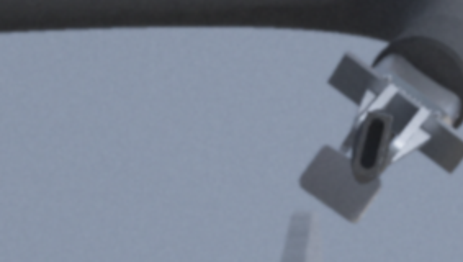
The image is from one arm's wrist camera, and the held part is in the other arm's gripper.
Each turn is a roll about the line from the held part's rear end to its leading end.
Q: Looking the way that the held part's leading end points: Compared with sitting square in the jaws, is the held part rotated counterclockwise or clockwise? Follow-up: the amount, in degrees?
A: Clockwise, 22.3°
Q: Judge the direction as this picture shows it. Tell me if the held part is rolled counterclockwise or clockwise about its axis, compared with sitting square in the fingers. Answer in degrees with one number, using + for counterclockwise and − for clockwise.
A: 22.3
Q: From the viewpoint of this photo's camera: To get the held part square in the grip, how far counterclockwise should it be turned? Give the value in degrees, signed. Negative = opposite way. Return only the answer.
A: -22.3
